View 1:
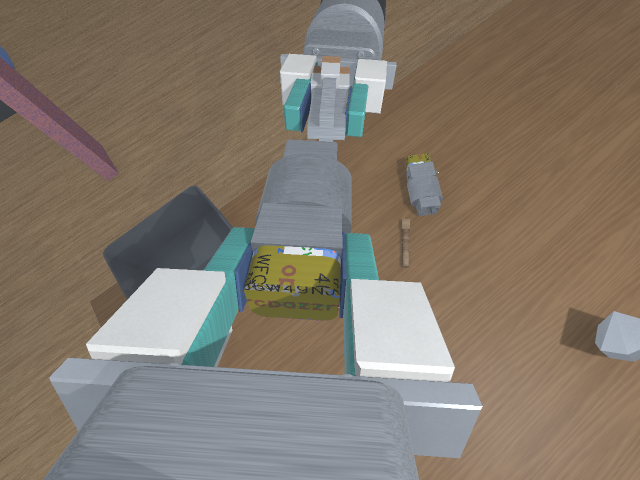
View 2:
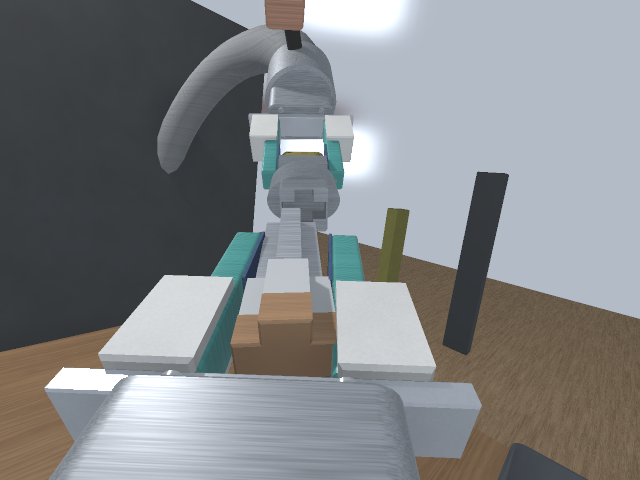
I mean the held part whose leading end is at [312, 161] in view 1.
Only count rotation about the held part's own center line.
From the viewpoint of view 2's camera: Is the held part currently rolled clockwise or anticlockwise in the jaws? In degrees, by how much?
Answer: 0°
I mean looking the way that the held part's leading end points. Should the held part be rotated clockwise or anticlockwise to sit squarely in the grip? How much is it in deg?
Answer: 0°
